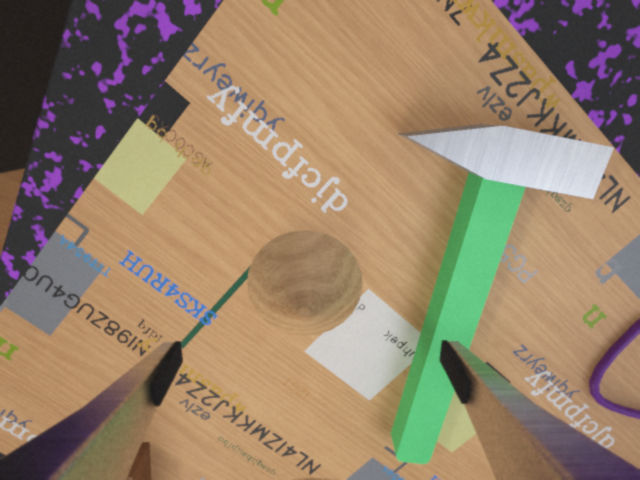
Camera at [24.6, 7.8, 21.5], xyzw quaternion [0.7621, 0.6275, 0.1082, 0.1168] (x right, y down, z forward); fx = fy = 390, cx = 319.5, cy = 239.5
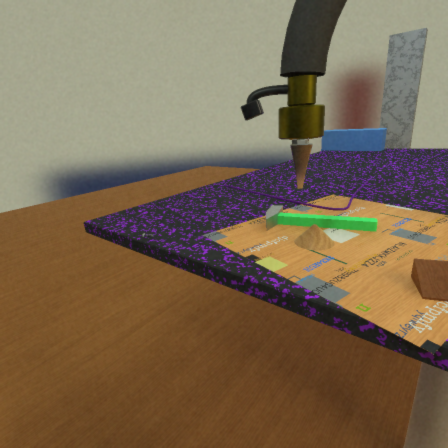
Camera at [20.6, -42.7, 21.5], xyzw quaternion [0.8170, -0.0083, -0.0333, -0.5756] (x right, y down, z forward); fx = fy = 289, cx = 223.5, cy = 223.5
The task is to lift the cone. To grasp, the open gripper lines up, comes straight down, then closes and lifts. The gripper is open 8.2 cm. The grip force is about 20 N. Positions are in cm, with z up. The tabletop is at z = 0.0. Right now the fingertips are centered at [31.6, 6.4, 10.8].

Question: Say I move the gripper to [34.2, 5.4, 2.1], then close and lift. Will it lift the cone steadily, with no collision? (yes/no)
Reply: no
